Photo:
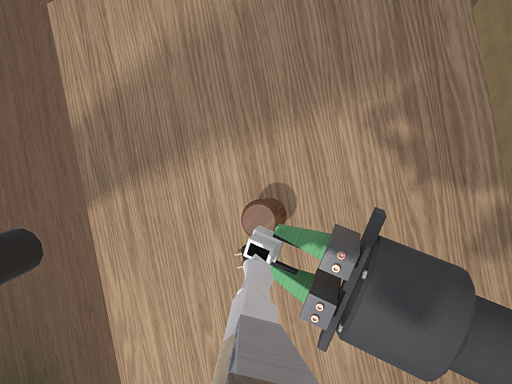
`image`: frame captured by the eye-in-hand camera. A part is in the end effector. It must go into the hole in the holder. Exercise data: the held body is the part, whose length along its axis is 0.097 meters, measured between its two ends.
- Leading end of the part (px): (259, 263)

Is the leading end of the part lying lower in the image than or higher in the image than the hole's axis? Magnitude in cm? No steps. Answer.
0.14 cm lower

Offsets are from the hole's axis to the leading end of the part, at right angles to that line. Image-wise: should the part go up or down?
Up
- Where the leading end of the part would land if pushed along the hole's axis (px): (265, 255)
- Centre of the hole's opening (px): (257, 252)

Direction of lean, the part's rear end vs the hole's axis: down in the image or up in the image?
Down

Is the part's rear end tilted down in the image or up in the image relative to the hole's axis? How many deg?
3° down
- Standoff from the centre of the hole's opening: 1.14 cm

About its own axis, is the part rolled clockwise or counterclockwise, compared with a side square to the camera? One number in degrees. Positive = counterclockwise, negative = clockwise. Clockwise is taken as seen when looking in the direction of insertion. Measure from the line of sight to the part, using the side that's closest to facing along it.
-34

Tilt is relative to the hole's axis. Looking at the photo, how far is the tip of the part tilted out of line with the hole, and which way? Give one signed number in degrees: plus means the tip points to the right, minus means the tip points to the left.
-16°

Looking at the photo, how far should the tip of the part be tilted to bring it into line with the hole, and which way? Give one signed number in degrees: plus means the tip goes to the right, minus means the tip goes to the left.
16°

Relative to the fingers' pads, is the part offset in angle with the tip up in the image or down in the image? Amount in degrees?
2° down
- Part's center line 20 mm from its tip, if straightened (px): (246, 278)

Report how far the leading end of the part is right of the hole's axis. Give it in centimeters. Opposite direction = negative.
0.47

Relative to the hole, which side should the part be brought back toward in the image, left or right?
Left
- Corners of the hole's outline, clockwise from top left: (250, 242), (269, 251), (265, 263), (246, 254)

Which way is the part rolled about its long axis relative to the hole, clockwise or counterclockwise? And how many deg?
23° clockwise

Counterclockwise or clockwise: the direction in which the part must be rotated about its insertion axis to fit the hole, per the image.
counterclockwise

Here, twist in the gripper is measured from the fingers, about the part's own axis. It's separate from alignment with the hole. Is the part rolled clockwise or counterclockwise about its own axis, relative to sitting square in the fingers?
Clockwise
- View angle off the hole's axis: 29°
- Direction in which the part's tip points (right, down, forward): [0.06, -0.23, 0.97]
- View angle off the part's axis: 27°
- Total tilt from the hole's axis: 17°
